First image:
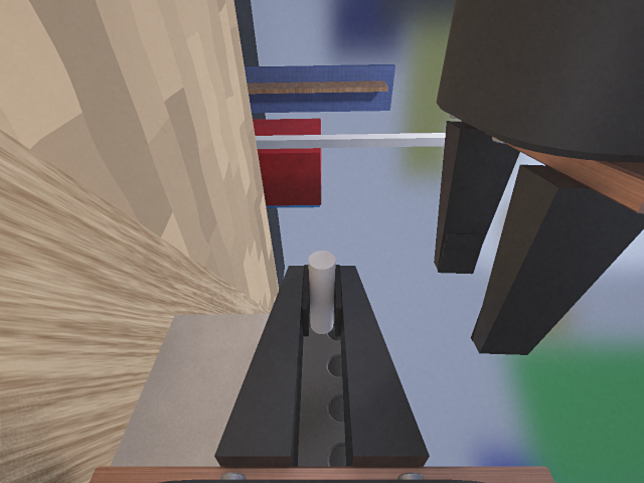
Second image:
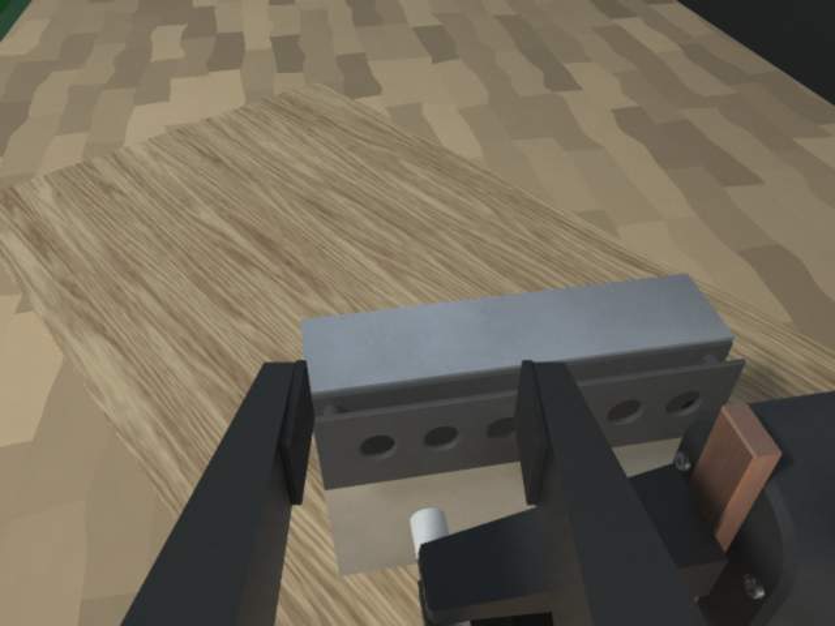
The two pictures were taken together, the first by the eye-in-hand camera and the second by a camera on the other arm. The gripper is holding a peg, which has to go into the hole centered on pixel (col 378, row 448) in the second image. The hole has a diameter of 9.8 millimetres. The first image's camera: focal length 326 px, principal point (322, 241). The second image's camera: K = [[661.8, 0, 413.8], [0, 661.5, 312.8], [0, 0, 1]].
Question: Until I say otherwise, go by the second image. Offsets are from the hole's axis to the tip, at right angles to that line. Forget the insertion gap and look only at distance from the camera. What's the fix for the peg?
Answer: Move it toward the camera.
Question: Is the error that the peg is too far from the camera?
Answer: Yes
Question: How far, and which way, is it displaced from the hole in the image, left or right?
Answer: 10 mm right
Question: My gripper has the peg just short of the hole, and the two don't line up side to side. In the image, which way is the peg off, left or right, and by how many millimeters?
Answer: Right, 10 mm
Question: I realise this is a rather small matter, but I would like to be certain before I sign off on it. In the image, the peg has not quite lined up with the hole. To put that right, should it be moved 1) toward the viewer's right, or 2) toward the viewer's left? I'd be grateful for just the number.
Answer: 2
